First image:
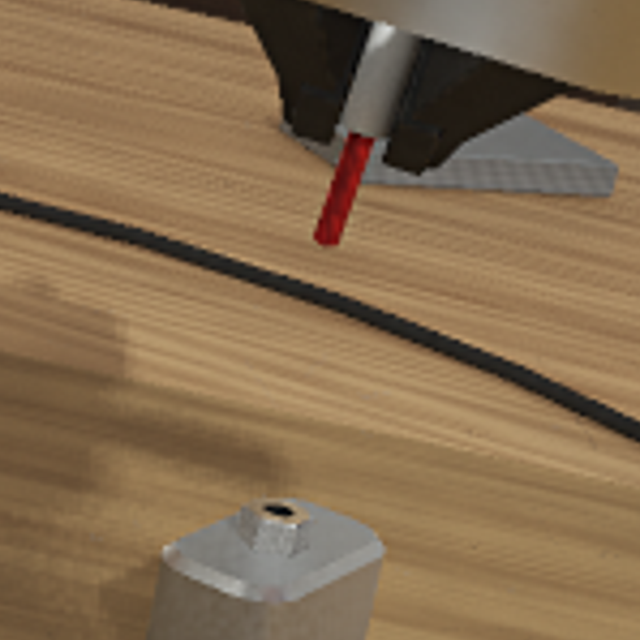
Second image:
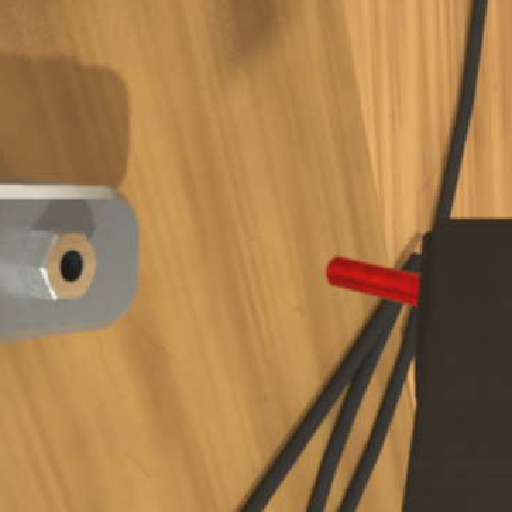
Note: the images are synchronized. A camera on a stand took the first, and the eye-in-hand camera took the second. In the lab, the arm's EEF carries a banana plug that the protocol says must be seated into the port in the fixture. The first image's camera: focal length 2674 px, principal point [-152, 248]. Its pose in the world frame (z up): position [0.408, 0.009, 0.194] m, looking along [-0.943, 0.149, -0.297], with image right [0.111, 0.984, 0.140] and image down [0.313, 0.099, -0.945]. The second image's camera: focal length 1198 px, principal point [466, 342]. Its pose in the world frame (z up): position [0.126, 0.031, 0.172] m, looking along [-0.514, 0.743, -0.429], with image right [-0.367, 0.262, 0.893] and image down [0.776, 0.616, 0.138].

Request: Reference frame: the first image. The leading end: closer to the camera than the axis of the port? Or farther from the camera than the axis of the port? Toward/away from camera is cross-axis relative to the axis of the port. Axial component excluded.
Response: Farther
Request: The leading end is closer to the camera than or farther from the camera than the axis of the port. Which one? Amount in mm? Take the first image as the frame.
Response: Farther, 6 mm
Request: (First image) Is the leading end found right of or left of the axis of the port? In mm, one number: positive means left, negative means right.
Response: 1
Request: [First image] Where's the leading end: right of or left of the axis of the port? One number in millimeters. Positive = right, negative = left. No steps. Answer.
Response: -1
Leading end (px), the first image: [324, 243]
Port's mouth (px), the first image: [278, 510]
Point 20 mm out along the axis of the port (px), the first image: [304, 386]
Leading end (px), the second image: [331, 269]
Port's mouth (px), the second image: [71, 266]
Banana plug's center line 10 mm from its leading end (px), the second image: [399, 286]
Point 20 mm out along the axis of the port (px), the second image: [183, 282]
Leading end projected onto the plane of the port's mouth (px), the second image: [97, 238]
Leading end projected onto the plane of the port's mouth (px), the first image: [273, 494]
